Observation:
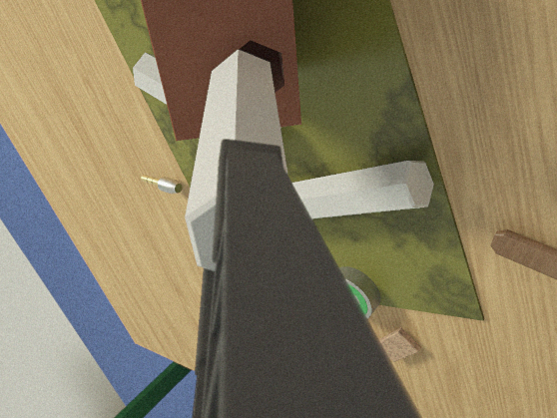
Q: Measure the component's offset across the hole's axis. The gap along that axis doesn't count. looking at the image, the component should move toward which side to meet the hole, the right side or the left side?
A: the right side

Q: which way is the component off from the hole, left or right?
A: left

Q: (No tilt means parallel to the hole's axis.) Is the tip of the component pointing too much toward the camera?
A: No

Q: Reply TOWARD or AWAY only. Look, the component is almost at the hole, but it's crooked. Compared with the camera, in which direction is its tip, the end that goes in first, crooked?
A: AWAY

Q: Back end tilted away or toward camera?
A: toward
